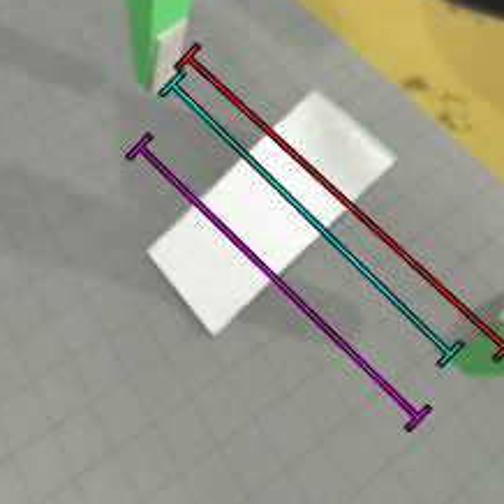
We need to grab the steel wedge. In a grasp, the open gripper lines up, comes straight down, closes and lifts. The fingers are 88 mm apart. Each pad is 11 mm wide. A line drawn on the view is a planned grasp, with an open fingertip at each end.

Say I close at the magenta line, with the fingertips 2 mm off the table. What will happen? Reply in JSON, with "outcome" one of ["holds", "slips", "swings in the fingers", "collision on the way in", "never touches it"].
{"outcome": "holds"}
